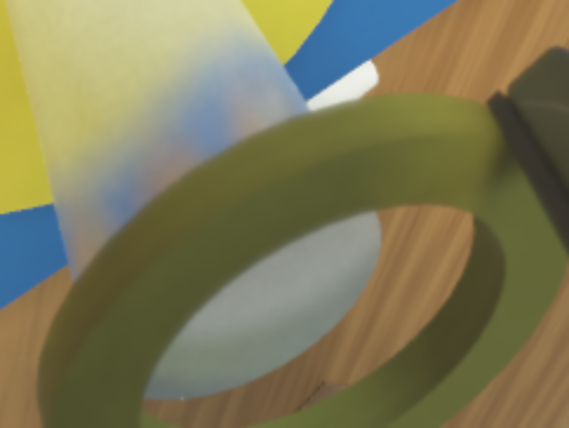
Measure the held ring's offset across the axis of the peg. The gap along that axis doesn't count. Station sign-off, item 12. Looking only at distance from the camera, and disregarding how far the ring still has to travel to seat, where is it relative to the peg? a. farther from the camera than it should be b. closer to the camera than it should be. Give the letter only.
a
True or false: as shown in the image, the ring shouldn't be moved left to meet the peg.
False
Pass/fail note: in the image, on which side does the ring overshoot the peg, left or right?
Right
